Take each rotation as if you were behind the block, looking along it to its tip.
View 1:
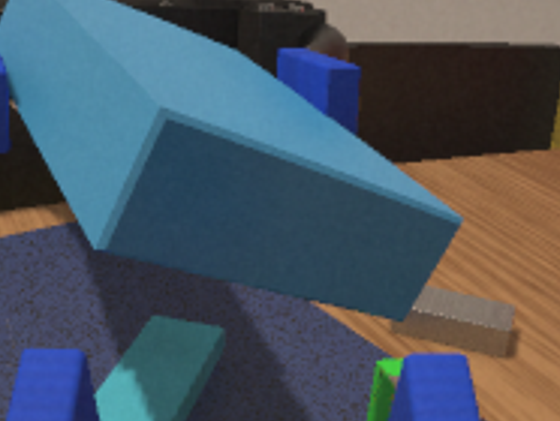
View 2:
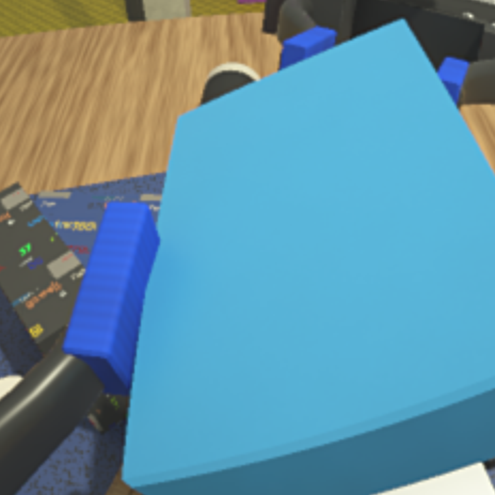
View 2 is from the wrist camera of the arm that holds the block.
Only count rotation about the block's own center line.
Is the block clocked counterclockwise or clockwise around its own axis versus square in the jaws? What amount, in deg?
Counterclockwise, 22.9°

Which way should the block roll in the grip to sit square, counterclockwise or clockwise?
Clockwise

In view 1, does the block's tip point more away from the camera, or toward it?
Toward
